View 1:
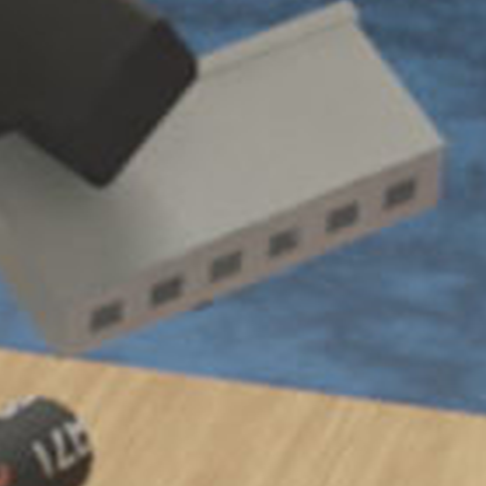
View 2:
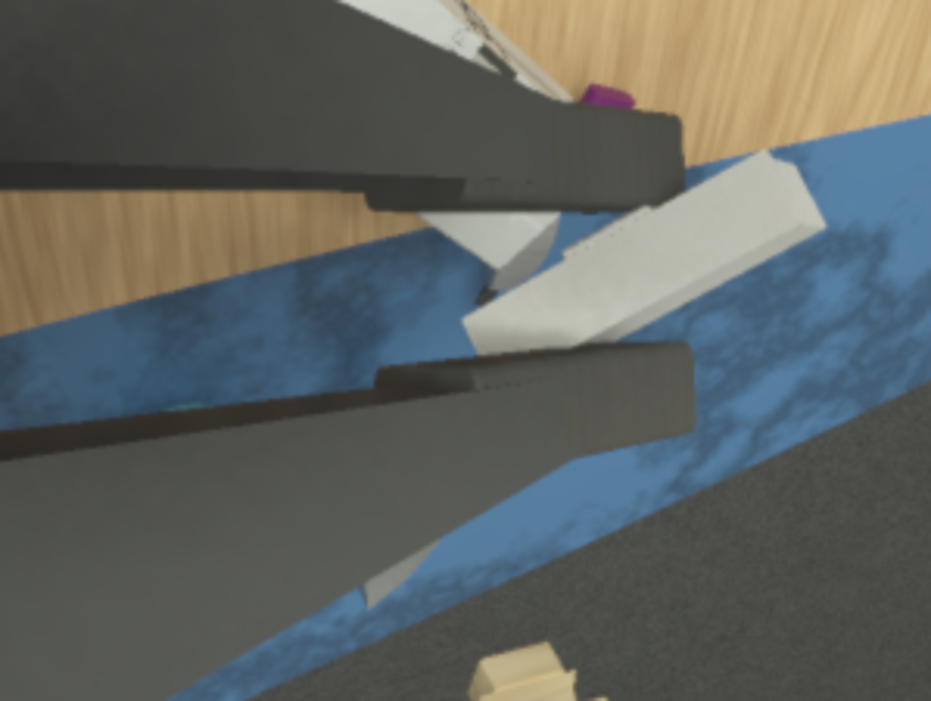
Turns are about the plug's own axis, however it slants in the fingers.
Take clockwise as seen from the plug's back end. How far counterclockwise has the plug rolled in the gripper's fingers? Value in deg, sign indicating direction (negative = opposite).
+25
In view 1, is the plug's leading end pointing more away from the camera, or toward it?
Toward
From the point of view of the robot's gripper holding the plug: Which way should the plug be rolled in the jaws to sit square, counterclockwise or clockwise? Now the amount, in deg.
Clockwise, 25°
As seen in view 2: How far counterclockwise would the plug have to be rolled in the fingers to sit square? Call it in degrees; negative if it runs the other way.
-25
